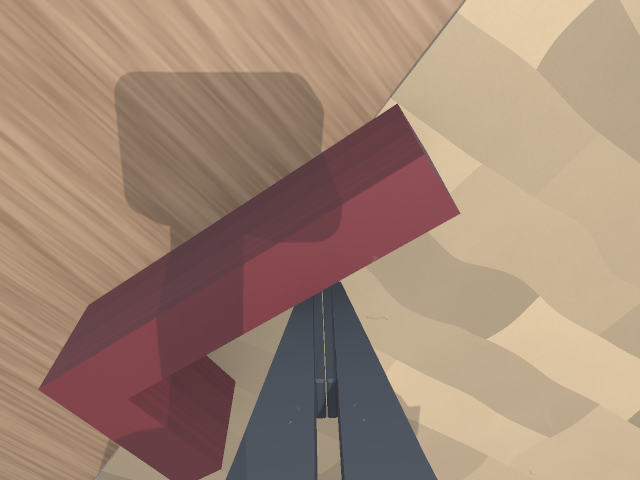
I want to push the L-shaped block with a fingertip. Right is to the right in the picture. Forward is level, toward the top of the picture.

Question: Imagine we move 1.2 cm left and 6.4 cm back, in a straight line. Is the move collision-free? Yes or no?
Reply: Yes
